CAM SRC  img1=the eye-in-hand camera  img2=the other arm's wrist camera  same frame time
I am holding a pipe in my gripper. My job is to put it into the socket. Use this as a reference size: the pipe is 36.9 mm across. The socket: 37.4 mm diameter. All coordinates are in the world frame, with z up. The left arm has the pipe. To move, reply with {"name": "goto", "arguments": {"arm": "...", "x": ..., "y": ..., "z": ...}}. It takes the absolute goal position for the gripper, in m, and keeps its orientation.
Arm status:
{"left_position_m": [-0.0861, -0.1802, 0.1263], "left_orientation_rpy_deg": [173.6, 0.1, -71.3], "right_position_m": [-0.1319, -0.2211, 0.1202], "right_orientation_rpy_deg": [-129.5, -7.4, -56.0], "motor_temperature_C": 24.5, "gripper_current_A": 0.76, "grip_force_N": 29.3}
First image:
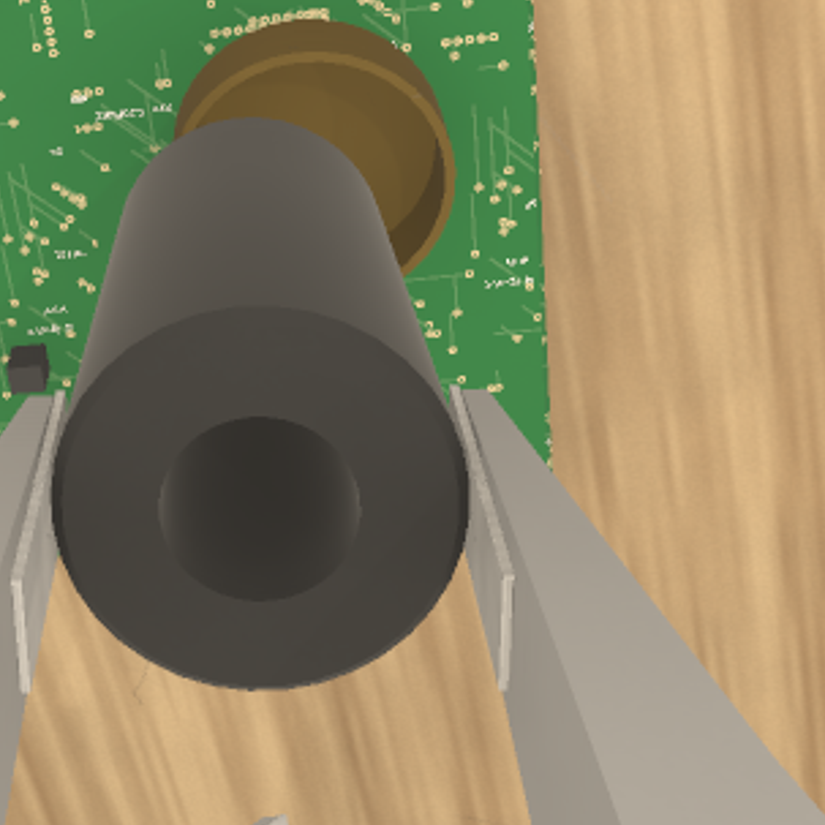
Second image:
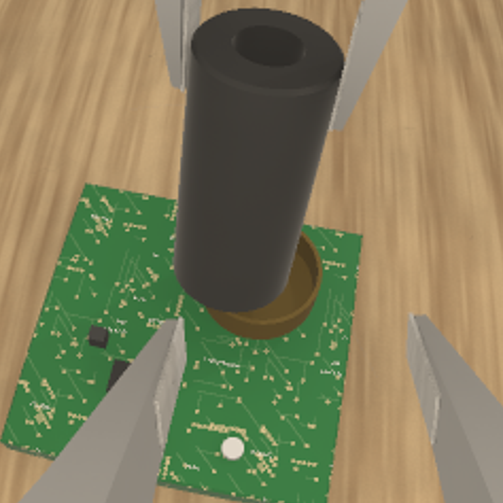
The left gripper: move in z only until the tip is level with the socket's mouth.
{"name": "goto", "arguments": {"arm": "left", "x": -0.0861, "y": -0.1802, "z": 0.1189}}
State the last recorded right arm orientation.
[-129.5, -7.4, -56.0]
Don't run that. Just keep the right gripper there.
{"name": "goto", "arguments": {"arm": "right", "x": -0.1319, "y": -0.2211, "z": 0.1202}}
